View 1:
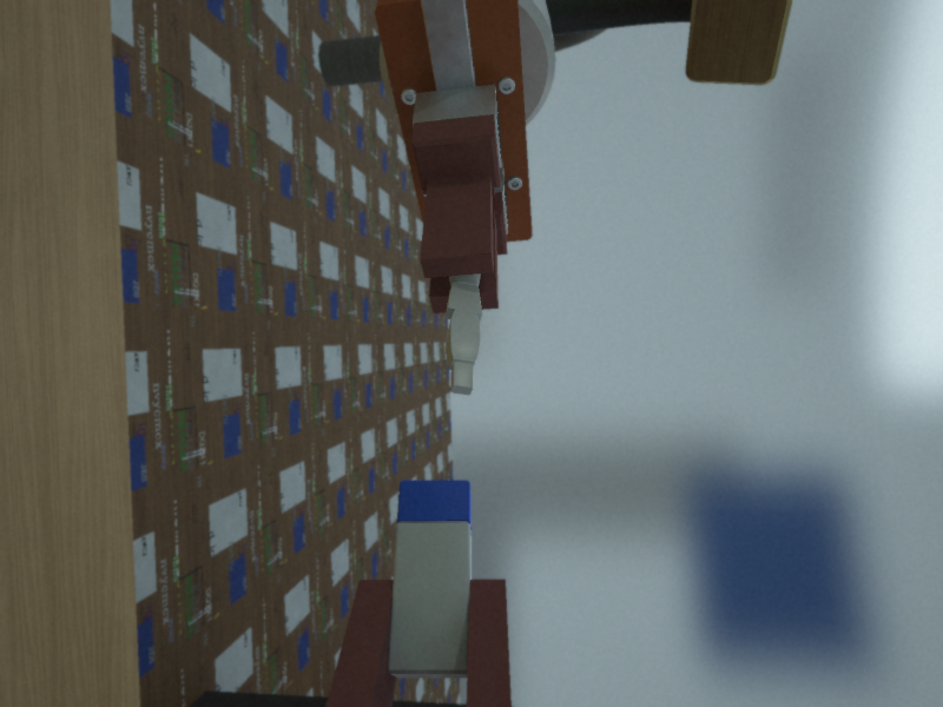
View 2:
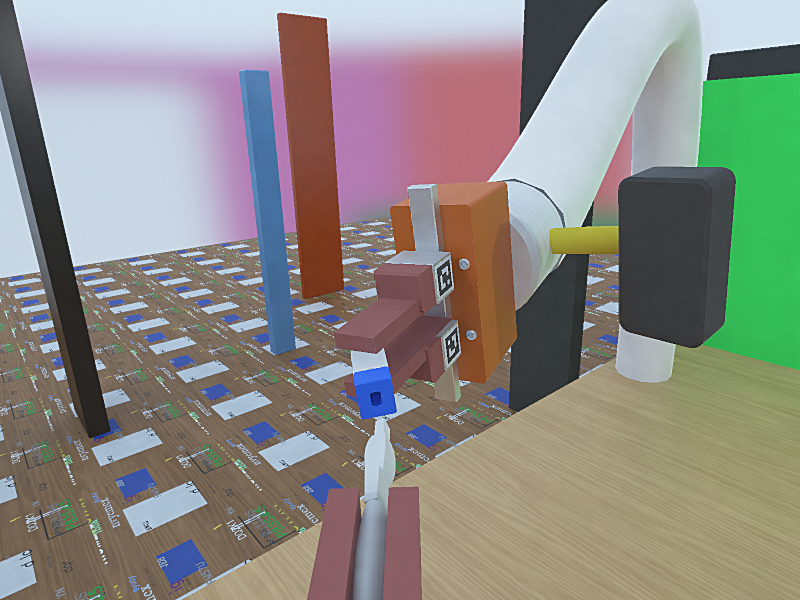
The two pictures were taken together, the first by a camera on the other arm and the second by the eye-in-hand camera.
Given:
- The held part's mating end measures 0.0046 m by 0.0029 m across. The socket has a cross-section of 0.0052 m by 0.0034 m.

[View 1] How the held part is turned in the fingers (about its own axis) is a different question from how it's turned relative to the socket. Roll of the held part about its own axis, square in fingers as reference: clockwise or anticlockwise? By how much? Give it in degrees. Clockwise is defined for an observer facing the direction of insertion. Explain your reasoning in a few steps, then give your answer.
Across its tip, its midline runs from [451, 389] to [472, 391]
Square in the fingers, that would run from [451, 391] to [472, 389]
So it's rolled about 19° anticlockwise
Answer: Anticlockwise, 19°
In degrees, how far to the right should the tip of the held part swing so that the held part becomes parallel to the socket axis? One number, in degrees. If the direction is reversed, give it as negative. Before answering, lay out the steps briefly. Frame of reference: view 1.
Tip at [461, 390]
30 mm back along its center line: [464, 292]
If it were straight, that would be at [463, 280]
The difference has a component of 1.6 px to the right
At about 4.09 px/mm, that's 1.6 / 4.09 = 0.4 mm
Its rear end leans asin(0.4 / 30) = 1° that way, so its tip points to the left
Answer: 1
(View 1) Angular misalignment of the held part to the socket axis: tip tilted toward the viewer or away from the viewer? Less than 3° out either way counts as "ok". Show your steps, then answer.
Tip at [461, 390]
30 mm back along its center line: [464, 292]
If it were straight, that would be at [463, 280]
The difference has a component of 11.6 px away from the viewer
At about 2.48 px/mm, that's 11.6 / 2.48 = 4.7 mm
Its rear end leans asin(4.7 / 30) = 9° that way, so its tip points toward the viewer
Answer: Toward
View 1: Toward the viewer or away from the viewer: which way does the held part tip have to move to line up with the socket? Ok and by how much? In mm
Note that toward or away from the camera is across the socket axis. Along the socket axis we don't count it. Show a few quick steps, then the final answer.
View 1: tip at [461, 390], socket at [436, 489]
View 2: tip at [382, 426], socket at [376, 399]
Let g be the gap along the axis, d the offset away from view 1's camera, and s the offset to the right in view 1
s ≈ 4.7 mm
In view 1 it looks 21.1 mm out along the axis: 0.95 g - 0.32 d + 0.01 s = 21.1
In view 2 it looks 0.5 mm across the axis (right is positive): -1.0 d - 0.06 s = 0.5
Solving: g = 21.9 mm, d = -0.8 mm
Answer: Away, 0.8 mm
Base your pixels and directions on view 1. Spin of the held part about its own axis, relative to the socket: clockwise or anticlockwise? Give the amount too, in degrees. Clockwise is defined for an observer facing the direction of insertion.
Anticlockwise, 14°
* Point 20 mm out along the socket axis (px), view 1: [439, 399]
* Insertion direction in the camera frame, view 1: [0.00, 0.86, -0.51]
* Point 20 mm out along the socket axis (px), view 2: [383, 436]
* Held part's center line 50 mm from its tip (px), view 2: [370, 583]
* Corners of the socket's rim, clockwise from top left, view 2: [369, 393], [380, 391], [382, 405], [372, 407]
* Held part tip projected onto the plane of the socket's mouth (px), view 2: [375, 386]
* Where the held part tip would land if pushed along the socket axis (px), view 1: [460, 488]
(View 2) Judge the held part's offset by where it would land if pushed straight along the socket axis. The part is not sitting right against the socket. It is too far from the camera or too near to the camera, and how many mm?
Too near to the camera, by 4.7 mm.
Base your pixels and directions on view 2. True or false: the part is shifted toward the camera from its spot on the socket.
True
